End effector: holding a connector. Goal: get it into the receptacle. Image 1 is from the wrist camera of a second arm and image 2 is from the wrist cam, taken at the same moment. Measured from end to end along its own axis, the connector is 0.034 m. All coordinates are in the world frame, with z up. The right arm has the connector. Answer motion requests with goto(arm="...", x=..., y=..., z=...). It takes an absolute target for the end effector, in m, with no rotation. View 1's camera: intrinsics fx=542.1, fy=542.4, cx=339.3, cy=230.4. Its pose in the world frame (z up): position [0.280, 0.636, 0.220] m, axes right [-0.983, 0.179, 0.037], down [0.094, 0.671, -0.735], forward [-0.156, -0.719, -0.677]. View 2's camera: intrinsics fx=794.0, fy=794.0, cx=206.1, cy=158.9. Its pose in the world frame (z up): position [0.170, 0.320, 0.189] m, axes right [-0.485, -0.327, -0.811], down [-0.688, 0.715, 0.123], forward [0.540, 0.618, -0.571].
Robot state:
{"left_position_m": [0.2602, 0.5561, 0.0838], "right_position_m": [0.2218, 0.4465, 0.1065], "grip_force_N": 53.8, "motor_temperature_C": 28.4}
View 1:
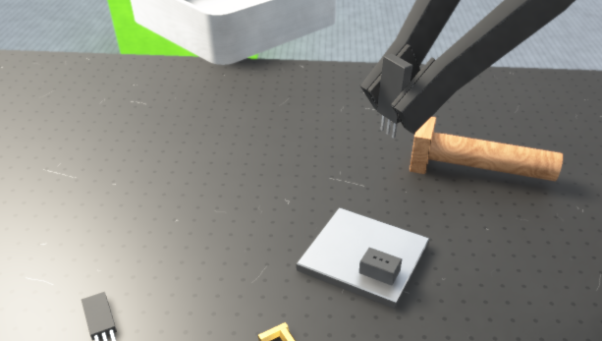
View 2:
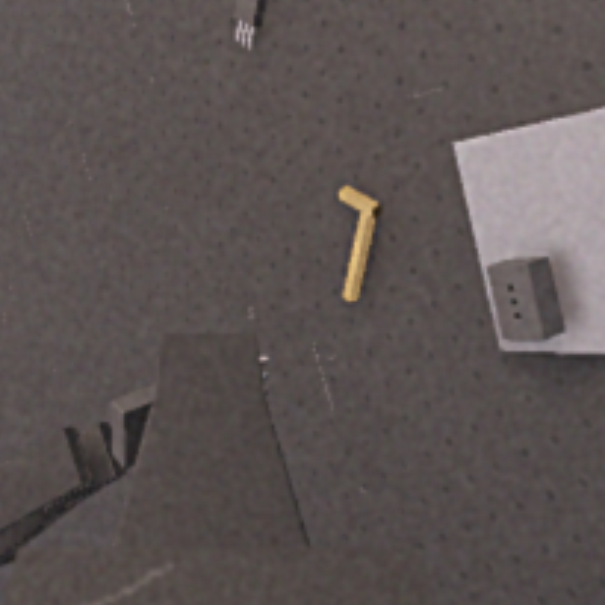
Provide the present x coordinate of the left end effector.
0.2602

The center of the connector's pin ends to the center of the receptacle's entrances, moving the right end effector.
goto(arm="right", x=0.2175, y=0.4462, z=0.0285)

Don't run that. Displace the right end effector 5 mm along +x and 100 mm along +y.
goto(arm="right", x=0.2268, y=0.5465, z=0.1065)

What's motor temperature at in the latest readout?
28.4 C
